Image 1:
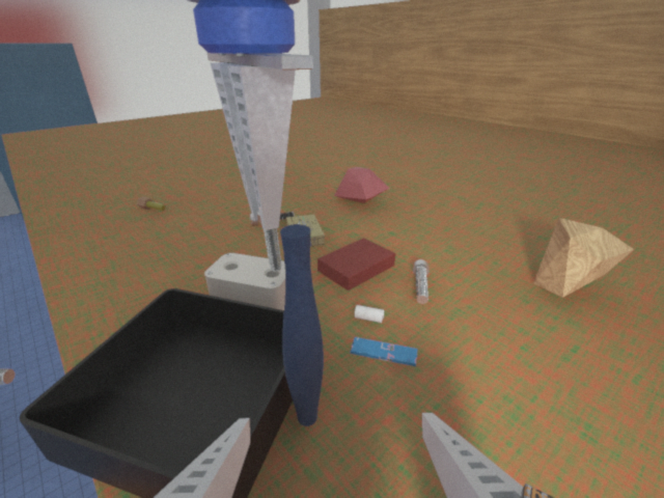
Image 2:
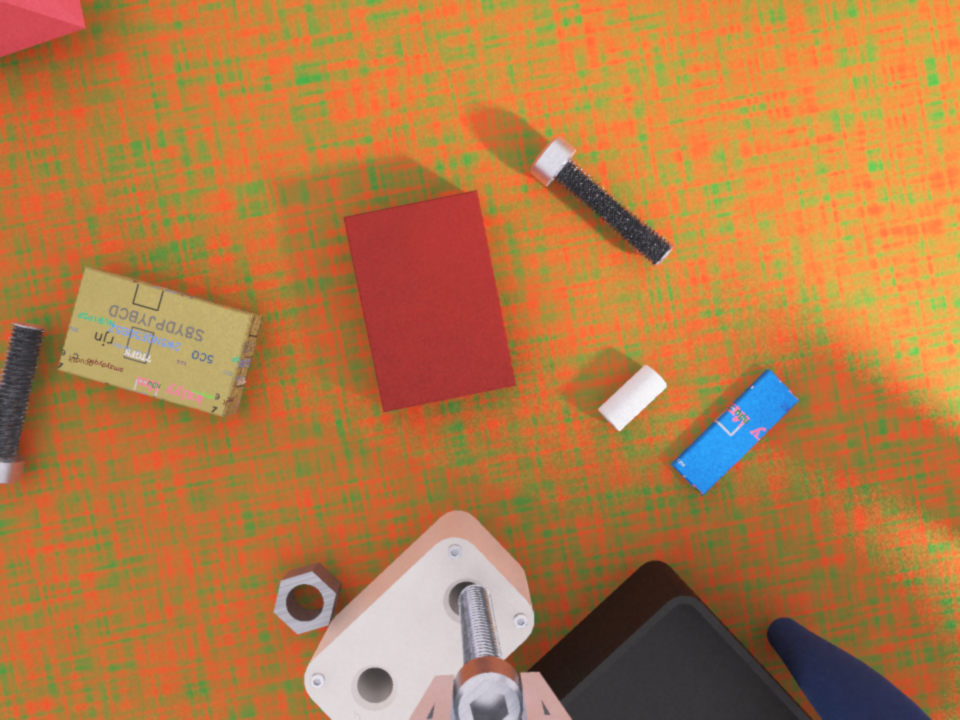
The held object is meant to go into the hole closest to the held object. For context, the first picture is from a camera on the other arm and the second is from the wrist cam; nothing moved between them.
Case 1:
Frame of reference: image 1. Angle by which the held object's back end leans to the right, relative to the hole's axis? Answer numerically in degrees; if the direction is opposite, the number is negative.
-2
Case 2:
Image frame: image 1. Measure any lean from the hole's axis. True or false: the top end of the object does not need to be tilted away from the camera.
False
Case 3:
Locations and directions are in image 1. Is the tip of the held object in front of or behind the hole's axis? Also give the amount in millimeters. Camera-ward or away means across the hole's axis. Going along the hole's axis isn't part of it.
1.6 mm in front
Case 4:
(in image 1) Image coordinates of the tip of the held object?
(276,267)
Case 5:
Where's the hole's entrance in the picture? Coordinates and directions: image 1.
(272,272)
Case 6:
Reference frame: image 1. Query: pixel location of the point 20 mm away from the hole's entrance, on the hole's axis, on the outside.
(270,252)
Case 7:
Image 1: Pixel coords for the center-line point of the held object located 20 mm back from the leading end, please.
(273,248)
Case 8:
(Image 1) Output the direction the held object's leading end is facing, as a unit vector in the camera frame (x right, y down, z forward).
[0.03, 0.82, 0.57]
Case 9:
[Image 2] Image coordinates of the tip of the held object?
(474,599)
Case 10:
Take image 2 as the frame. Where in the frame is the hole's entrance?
(466,601)
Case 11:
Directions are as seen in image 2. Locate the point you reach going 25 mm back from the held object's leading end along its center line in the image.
(480,641)
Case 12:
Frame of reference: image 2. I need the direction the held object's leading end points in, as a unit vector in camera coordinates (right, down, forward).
[-0.07, -0.09, 0.99]
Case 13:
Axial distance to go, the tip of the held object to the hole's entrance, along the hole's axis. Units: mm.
5.3 mm
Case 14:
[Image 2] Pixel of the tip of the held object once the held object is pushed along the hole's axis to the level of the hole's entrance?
(475,593)
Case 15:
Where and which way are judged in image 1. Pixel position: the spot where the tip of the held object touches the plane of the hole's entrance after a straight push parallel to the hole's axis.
(276,273)
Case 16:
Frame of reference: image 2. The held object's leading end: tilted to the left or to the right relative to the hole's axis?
Left
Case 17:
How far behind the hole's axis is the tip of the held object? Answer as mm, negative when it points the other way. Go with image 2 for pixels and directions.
-2.6
